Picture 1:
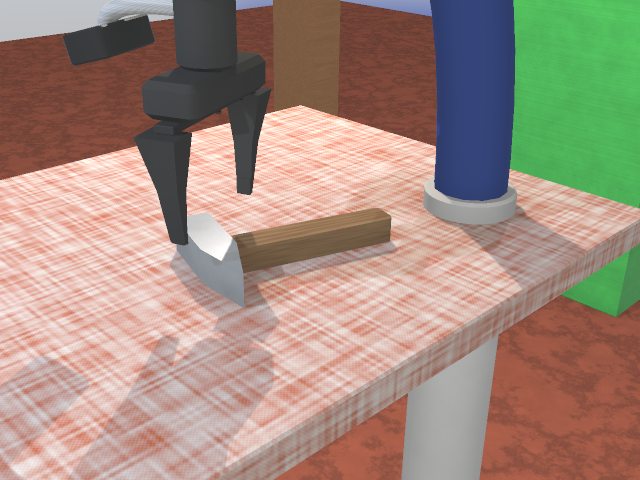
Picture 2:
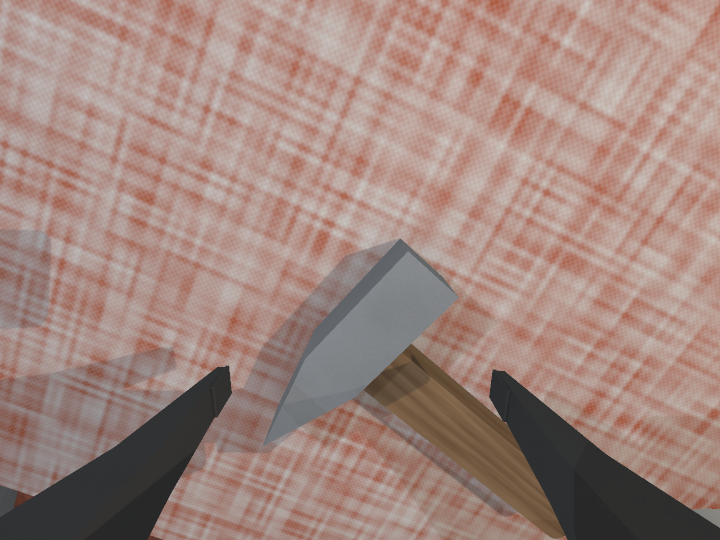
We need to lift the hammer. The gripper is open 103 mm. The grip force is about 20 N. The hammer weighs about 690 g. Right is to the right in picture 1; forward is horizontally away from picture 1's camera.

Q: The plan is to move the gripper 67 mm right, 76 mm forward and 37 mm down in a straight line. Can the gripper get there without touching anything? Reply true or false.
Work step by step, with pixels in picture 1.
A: Path of the gripper's tip: (214, 216) to (300, 220)
Height above the table: 48 mm to 11 mm
After 52 mm, a finger hits the hammer at (237, 244).
Answer: false
